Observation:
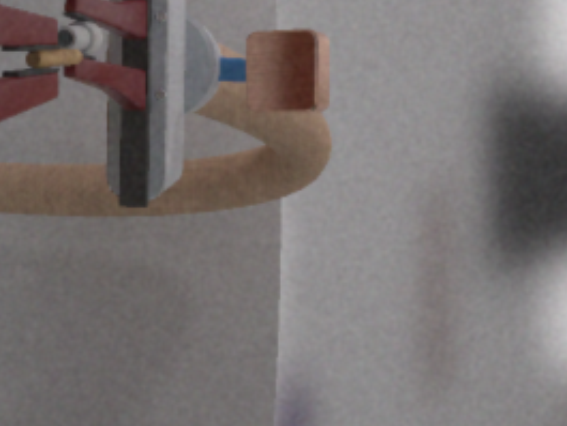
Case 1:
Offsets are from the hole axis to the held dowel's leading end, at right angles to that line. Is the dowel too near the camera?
Yes
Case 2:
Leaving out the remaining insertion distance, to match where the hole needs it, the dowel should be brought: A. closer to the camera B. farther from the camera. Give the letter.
B
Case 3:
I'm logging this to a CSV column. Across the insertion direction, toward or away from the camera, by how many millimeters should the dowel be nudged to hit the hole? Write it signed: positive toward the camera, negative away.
-5.7
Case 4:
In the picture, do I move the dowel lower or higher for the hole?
Move it higher in the picture.
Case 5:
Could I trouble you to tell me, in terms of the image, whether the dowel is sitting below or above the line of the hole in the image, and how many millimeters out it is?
Below, 5.3 mm
